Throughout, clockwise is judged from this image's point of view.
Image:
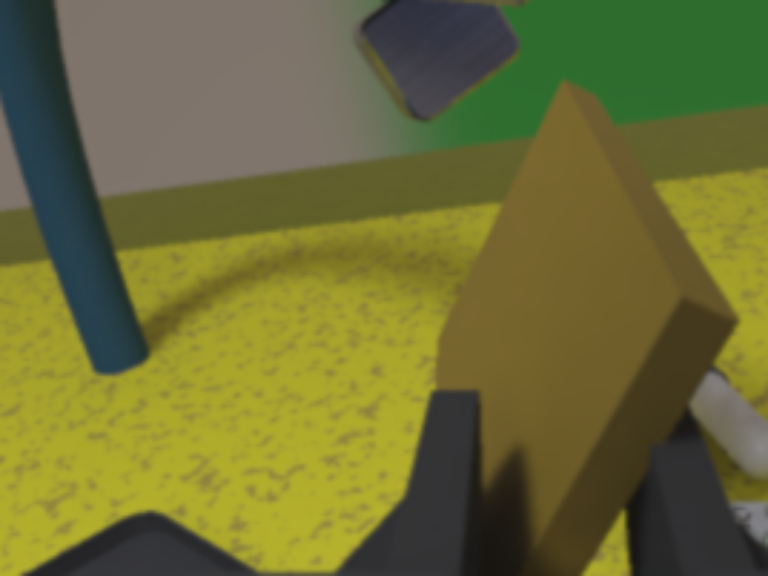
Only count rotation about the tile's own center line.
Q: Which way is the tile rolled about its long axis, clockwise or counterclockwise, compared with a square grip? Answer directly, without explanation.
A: clockwise
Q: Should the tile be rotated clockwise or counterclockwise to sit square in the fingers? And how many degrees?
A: counterclockwise, 26 degrees
